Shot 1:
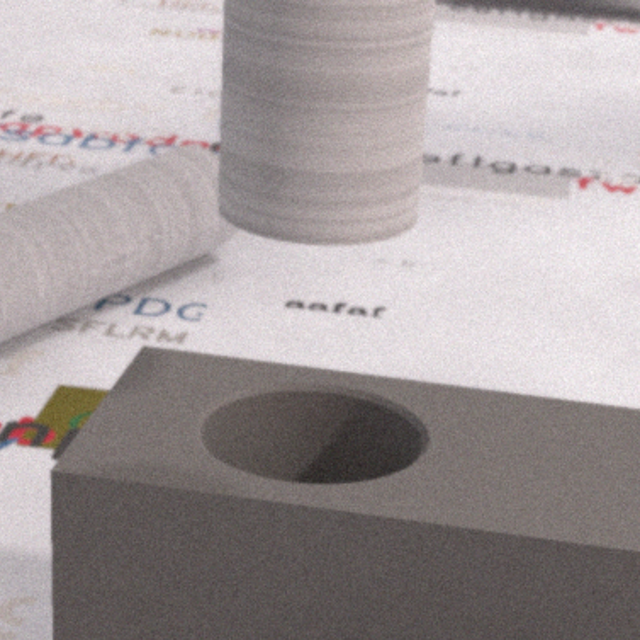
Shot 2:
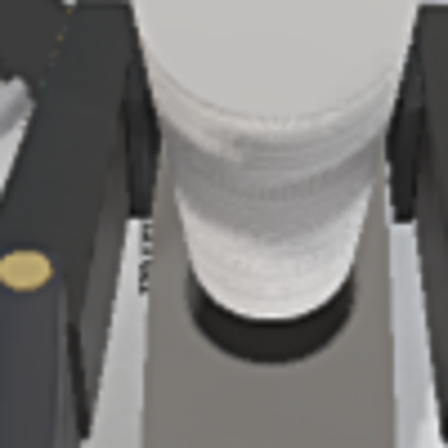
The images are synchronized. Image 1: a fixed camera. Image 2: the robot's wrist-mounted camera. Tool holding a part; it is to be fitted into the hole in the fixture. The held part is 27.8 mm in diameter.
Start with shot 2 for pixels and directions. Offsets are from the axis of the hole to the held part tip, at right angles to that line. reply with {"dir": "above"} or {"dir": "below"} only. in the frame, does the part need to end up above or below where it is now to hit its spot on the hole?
{"dir": "below"}
